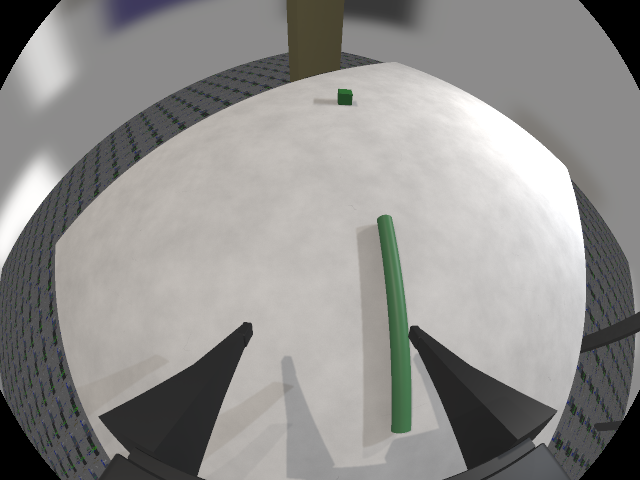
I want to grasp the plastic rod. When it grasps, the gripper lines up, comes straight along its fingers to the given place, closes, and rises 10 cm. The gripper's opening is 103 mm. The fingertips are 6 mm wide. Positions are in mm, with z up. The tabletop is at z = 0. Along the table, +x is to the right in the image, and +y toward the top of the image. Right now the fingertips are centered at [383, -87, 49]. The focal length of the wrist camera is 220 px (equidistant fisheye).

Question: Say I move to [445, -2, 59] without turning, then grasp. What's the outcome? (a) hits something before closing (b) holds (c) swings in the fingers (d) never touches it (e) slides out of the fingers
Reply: d

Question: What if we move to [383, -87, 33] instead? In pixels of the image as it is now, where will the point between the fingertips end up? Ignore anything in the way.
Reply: [330, 336]

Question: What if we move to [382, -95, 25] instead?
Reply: [328, 347]

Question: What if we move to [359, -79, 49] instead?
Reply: [295, 321]

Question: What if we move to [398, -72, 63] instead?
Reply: [358, 305]
